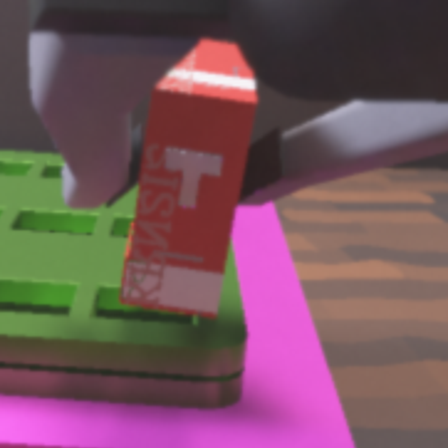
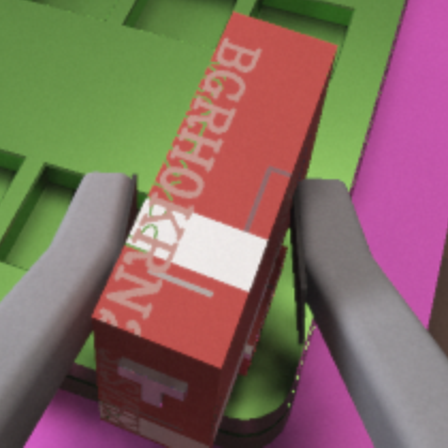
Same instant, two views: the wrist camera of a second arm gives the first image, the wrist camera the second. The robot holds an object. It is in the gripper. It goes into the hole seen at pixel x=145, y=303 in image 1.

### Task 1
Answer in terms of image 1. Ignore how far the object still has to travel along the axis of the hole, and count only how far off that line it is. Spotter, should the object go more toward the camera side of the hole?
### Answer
No
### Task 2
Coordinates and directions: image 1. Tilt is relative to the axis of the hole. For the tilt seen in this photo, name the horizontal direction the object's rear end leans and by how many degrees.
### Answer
Right, 4.5°
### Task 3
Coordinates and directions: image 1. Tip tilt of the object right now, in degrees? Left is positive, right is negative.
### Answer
+4.5°
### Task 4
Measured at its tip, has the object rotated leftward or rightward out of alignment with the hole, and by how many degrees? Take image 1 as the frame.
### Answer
Leftward, 4.5°
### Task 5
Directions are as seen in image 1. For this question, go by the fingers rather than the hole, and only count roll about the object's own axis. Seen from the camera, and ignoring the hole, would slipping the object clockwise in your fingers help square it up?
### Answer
No
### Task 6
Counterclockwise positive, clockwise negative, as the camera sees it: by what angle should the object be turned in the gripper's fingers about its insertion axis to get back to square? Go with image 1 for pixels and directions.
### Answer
18.6°
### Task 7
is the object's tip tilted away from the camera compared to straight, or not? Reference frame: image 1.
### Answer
yes
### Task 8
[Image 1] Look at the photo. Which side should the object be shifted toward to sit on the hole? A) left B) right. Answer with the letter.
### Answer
A
